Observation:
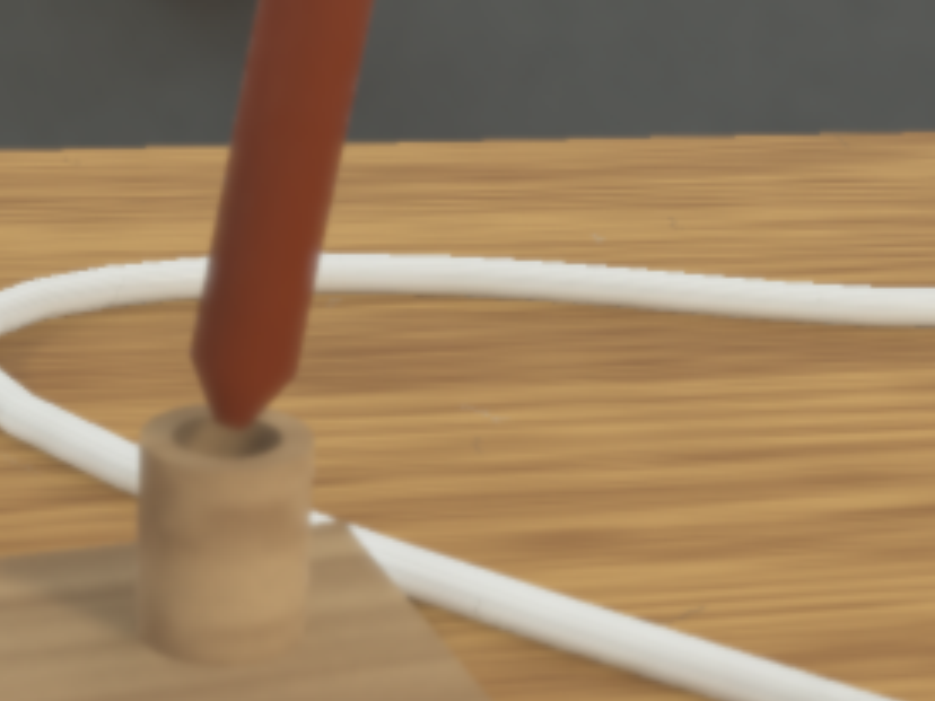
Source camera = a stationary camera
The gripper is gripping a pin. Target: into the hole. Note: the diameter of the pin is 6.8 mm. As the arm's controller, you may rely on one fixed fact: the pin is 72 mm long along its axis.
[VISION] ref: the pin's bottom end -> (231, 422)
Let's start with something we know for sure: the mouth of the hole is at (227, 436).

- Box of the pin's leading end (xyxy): [213, 415, 249, 429]
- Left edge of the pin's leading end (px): (213, 419)
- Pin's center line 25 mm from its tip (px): (307, 44)
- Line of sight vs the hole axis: 67°
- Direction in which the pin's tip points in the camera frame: [-0.22, 0.94, 0.27]
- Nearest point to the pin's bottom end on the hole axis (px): (228, 405)
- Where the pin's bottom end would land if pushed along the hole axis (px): (230, 453)
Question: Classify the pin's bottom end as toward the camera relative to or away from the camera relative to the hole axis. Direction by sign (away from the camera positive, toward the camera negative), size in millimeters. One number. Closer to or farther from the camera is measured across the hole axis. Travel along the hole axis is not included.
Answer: -2.7
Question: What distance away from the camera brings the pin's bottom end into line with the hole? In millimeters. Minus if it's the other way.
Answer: 2.7
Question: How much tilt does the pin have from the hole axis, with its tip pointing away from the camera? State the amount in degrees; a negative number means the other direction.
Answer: -3
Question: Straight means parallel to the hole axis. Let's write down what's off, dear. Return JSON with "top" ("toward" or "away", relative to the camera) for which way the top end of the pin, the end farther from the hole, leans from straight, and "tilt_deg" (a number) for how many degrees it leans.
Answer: {"top": "away", "tilt_deg": 3}
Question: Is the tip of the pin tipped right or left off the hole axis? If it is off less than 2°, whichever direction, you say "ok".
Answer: Left
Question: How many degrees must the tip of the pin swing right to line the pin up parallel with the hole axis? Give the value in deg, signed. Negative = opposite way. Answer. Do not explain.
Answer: 9
